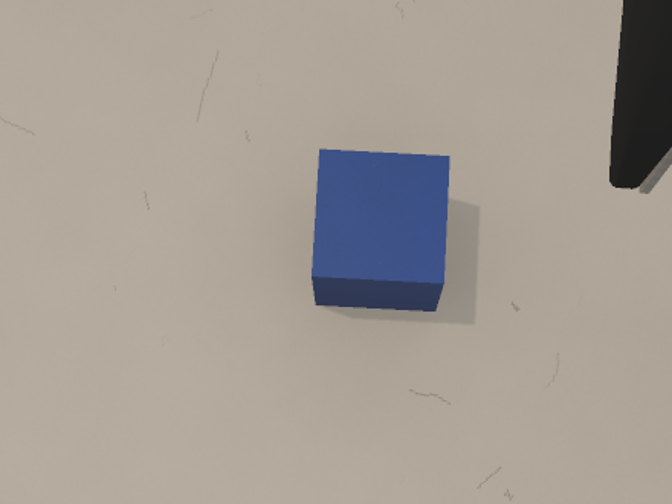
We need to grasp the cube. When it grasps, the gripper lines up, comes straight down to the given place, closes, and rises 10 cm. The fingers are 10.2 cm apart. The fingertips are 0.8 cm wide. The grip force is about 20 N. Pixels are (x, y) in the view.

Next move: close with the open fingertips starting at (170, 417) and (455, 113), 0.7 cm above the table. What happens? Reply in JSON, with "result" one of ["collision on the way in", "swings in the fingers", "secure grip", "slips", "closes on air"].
{"result": "slips"}
